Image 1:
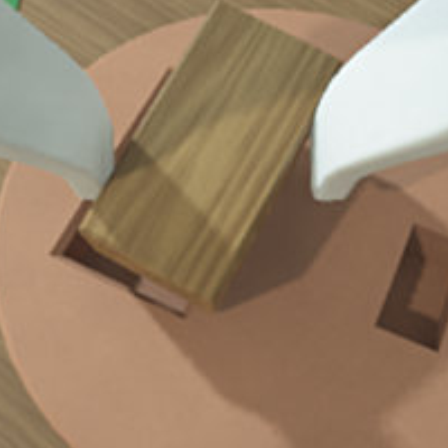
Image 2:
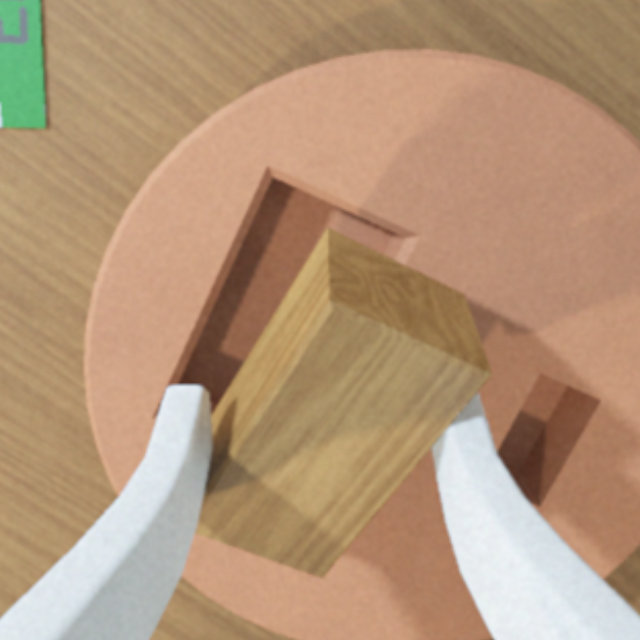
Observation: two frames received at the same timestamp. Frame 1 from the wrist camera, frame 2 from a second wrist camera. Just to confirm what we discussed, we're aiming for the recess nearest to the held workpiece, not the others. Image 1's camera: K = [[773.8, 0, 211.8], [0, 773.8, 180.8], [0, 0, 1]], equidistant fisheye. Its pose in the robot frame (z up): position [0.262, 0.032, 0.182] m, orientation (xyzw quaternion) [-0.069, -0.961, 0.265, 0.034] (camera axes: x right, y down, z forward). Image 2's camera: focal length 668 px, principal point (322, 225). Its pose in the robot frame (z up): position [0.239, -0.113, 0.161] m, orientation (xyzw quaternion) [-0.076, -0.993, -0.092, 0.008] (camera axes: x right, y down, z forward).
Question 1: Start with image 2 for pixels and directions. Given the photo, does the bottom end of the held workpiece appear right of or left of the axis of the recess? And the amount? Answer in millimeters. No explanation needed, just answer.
Right, 8.9 mm
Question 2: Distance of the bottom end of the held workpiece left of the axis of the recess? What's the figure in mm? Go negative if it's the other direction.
-8.9
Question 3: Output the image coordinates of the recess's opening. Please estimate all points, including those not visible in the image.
(283, 329)
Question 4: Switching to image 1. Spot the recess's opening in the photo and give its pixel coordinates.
(177, 180)
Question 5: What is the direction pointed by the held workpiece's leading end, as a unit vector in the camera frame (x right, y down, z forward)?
[0.00, 0.25, 0.97]
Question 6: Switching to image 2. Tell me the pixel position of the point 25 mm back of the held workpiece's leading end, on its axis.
(325, 455)
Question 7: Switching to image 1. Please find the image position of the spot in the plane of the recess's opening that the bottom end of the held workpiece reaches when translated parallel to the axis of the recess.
(213, 196)
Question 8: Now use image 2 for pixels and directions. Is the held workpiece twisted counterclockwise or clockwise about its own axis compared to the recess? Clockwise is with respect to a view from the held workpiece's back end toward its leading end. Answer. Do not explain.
Clockwise
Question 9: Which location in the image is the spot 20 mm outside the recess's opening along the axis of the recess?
(280, 364)
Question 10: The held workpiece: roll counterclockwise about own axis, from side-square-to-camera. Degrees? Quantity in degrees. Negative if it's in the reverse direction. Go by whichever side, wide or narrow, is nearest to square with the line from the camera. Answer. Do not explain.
-29.0
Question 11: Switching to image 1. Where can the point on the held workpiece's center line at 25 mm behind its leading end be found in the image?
(215, 142)
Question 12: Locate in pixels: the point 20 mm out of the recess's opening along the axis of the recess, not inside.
(176, 134)
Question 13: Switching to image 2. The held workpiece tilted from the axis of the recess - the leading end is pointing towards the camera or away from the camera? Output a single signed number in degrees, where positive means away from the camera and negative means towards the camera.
-16.2
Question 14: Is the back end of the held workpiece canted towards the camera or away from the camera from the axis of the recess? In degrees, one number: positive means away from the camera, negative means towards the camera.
+16.2
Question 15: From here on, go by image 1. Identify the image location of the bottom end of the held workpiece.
(214, 175)
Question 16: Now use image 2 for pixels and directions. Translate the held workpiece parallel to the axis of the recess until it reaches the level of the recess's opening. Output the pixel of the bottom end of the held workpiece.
(323, 347)
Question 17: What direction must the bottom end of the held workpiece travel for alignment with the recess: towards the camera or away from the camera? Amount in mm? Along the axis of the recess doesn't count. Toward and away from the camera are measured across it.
Towards, 4.3 mm
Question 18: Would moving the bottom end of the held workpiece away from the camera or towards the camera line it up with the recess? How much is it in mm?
Towards, 4.3 mm
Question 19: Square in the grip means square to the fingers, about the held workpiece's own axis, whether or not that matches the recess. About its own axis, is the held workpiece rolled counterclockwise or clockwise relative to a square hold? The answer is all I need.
Clockwise
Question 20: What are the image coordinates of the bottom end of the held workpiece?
(325, 364)
